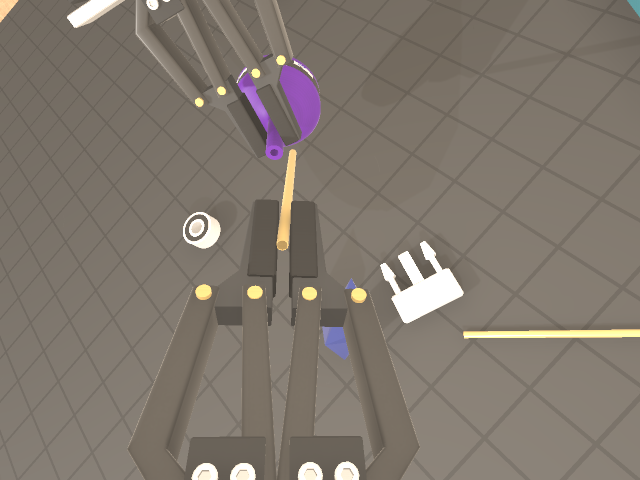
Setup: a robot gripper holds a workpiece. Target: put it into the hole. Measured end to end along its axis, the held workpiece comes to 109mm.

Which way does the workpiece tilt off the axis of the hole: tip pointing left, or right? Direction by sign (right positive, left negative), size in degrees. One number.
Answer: 2.4
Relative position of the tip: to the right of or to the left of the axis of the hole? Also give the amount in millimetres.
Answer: 11 mm right
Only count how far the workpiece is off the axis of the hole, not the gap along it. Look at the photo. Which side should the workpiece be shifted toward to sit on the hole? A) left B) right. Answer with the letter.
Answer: A
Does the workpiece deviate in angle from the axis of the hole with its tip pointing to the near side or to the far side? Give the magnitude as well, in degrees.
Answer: 19.4 deg to the far side
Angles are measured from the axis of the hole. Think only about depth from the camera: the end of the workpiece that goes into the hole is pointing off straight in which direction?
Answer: Away from the camera
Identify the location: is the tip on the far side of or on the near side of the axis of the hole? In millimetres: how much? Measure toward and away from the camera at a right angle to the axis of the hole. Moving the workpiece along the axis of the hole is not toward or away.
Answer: 1 mm to the near side
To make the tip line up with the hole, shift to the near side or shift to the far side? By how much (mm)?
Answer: 1 mm to the far side
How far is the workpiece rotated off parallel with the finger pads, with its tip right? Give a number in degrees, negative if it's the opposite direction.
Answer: 2.2
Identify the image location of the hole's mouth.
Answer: (274, 152)
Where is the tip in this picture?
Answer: (292, 152)
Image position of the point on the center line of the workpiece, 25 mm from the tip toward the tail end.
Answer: (291, 166)
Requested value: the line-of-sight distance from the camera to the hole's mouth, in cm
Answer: 23.7 cm
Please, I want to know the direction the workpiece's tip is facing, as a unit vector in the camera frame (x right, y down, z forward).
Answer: [-0.01, -0.49, 0.87]
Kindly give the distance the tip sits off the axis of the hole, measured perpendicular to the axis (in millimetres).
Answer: 11
